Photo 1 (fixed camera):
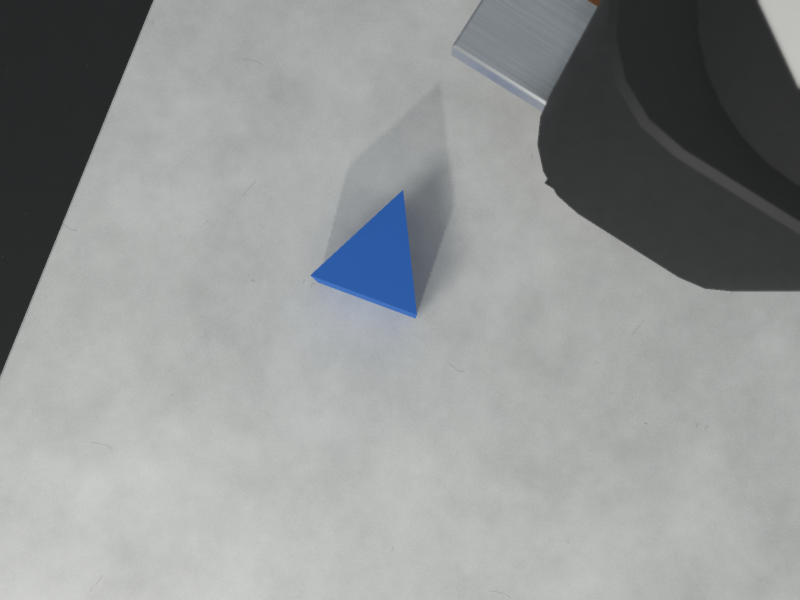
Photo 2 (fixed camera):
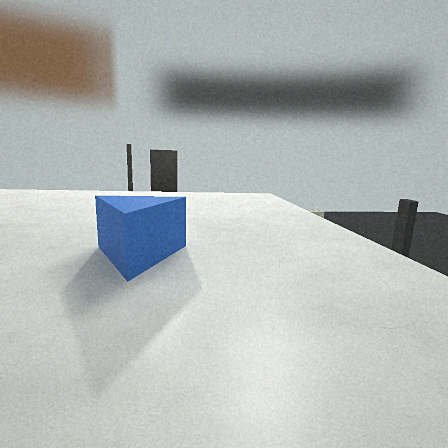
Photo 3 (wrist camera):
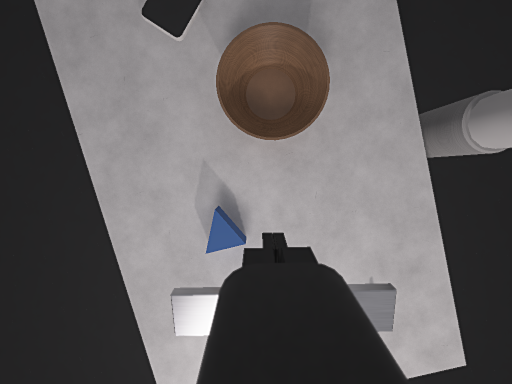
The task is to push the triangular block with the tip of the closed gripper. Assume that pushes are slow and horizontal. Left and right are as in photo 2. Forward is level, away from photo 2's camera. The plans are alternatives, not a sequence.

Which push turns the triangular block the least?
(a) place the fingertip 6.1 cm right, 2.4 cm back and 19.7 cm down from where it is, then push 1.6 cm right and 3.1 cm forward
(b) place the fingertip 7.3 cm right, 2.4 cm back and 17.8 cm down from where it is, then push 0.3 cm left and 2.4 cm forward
(b)
